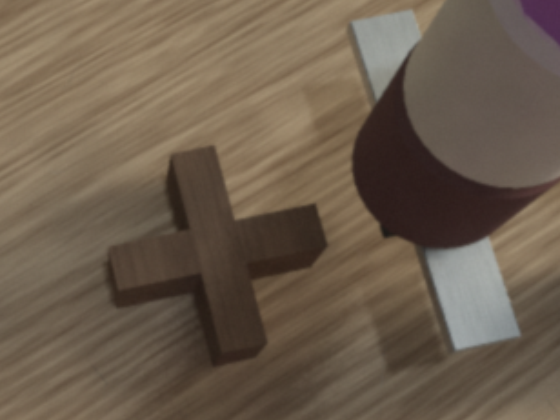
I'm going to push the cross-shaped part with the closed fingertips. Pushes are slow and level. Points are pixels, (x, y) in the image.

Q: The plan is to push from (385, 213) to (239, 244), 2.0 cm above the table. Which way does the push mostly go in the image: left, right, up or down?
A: left

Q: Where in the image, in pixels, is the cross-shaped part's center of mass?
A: (213, 257)

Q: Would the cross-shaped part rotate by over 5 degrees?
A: No
